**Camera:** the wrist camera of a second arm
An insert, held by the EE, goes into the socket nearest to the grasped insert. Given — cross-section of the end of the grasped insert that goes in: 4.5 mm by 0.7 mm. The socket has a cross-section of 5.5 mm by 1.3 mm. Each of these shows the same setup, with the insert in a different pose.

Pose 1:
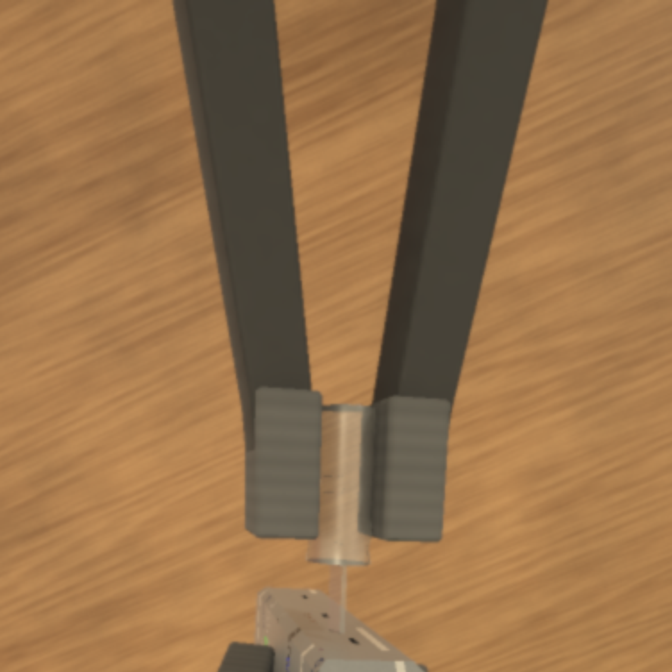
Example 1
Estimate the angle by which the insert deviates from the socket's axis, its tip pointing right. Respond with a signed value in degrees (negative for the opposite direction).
2
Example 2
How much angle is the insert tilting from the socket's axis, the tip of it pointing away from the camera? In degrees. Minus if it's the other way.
0
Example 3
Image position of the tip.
x=335, y=631
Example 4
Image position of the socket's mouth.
x=353, y=641
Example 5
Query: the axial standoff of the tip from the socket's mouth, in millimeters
1.5

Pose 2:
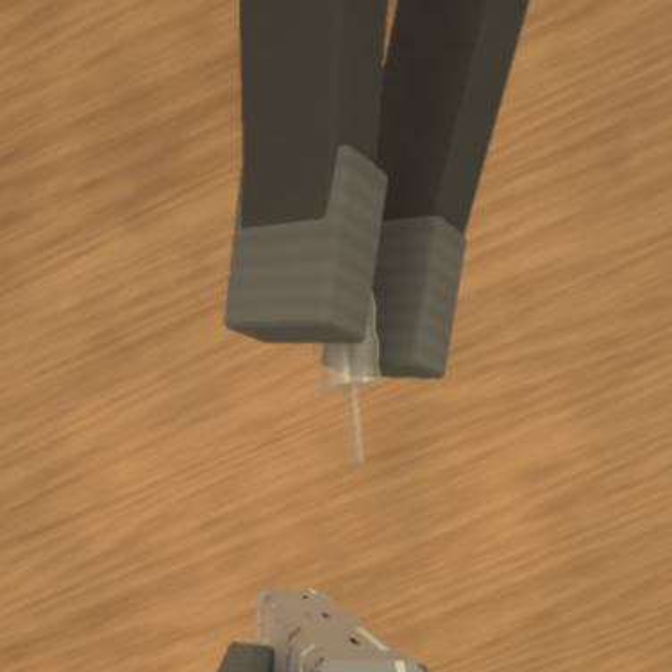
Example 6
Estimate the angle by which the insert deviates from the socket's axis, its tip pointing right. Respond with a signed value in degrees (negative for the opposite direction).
10
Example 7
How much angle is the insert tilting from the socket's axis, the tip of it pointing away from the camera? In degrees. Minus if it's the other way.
2
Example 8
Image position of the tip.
x=355, y=464
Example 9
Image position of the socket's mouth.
x=353, y=641
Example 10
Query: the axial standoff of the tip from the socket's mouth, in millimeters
28.4

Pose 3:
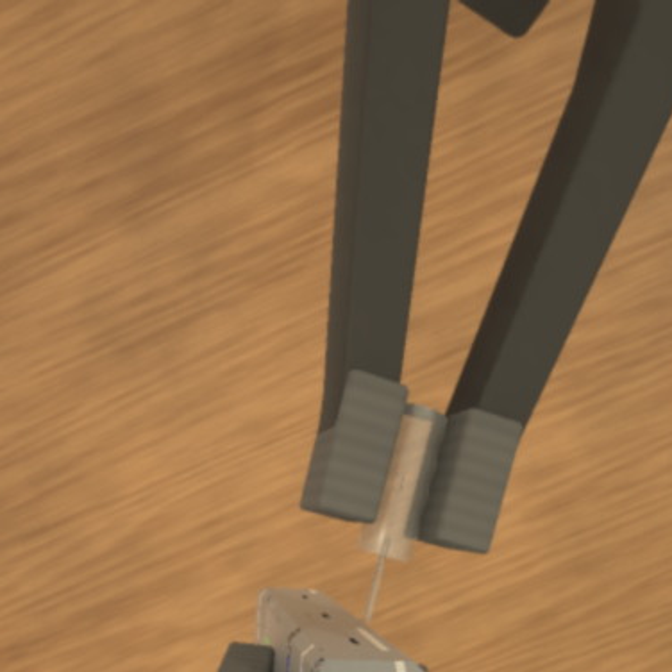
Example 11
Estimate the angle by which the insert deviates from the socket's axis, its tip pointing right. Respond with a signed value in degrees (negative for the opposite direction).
-10
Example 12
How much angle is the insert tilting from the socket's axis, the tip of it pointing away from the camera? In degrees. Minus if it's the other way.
-5
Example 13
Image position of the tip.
x=366, y=621
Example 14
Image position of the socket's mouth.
x=353, y=641
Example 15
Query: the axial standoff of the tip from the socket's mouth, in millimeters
3.0

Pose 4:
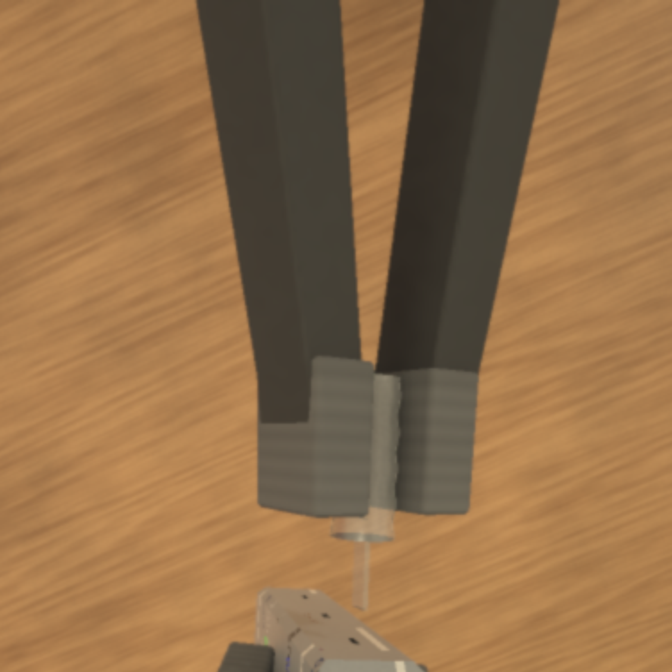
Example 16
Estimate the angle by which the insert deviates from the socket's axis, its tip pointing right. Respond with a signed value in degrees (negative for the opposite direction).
2
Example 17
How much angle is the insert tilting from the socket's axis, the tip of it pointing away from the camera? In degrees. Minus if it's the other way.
4
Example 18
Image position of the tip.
x=359, y=608
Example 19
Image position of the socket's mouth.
x=353, y=641
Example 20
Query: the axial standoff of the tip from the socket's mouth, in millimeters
5.9

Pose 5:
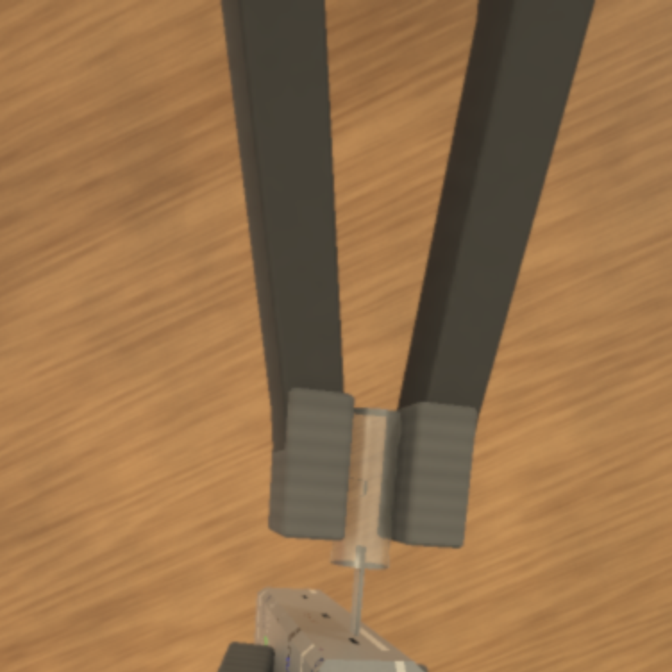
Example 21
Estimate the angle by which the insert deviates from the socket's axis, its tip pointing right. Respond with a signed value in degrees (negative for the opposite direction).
0
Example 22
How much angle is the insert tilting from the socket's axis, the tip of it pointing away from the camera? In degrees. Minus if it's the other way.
0
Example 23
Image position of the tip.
x=354, y=633
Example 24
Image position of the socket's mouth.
x=353, y=641
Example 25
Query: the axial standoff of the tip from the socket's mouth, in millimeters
1.3

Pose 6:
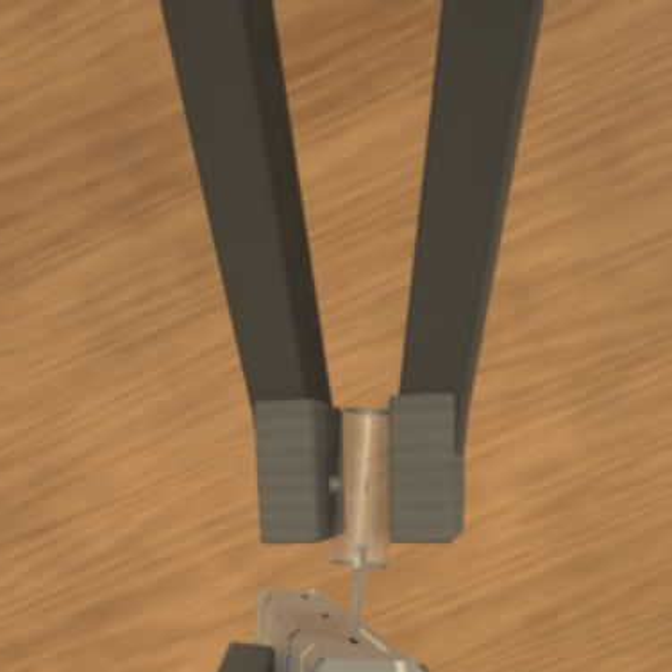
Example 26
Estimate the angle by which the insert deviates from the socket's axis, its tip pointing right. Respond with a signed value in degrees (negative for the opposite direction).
0
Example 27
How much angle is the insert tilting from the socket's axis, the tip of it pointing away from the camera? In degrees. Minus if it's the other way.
0
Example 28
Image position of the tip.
x=354, y=633
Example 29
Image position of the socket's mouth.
x=353, y=641
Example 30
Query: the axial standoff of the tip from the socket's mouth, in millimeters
1.3

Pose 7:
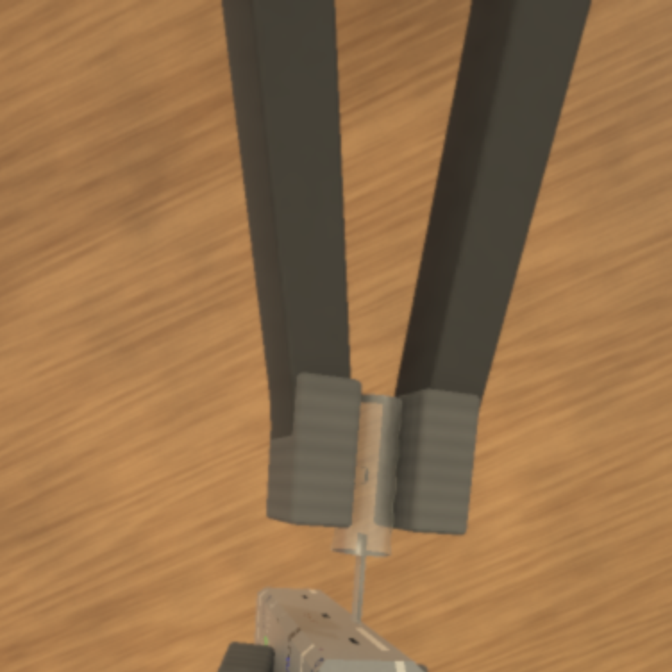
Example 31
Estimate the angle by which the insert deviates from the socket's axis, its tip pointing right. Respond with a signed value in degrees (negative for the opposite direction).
0
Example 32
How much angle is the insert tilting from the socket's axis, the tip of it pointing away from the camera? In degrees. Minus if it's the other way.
0
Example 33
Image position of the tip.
x=355, y=621
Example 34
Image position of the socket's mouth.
x=353, y=641
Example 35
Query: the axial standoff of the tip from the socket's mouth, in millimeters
3.2

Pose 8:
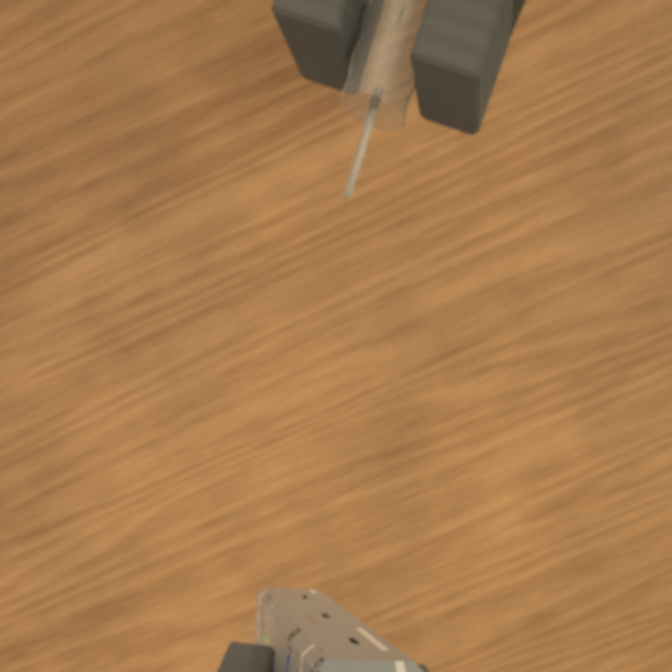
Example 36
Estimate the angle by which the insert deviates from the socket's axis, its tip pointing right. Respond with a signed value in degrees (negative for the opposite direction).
-15
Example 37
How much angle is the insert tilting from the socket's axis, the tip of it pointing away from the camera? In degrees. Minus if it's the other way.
6
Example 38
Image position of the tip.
x=345, y=198
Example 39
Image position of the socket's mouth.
x=353, y=641
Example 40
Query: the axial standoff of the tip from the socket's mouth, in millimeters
66.2
